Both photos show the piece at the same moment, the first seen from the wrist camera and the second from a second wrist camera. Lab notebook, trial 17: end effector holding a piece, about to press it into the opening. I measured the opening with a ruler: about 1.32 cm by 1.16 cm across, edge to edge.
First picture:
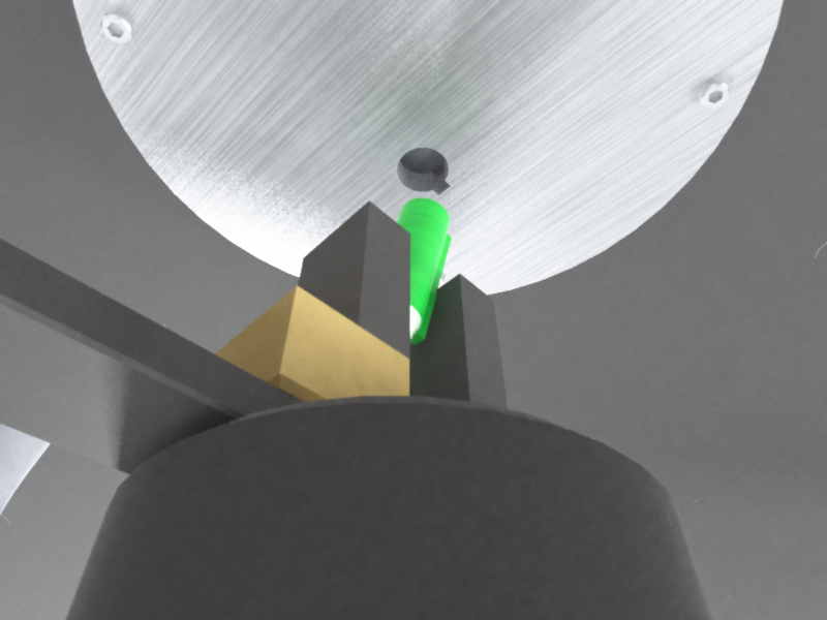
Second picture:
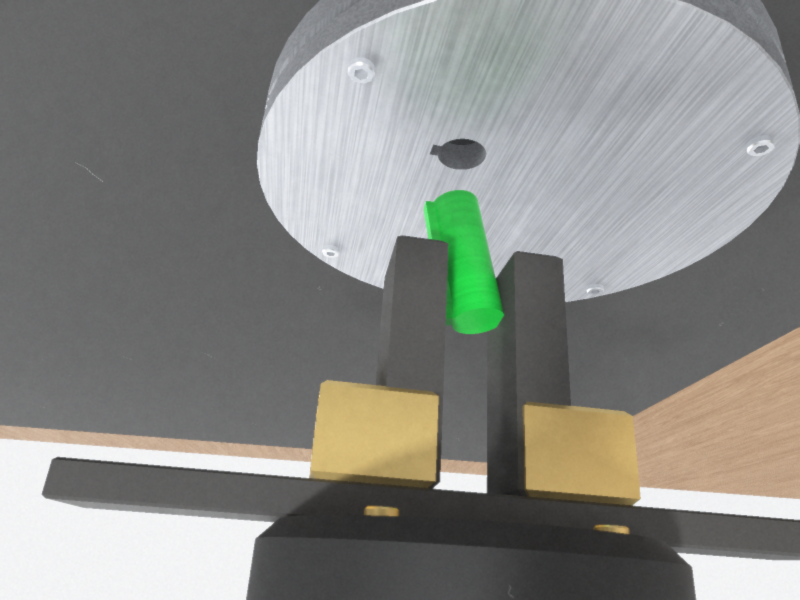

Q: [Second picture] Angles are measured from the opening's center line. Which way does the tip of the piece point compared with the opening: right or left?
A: Left

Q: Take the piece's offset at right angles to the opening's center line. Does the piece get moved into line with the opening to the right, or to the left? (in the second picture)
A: right

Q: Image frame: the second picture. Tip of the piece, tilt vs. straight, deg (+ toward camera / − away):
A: -6°

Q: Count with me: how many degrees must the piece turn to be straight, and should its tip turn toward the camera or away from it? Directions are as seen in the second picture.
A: 6 degrees, toward the camera.

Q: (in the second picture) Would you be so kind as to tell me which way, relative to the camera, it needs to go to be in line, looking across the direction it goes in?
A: Away from the camera
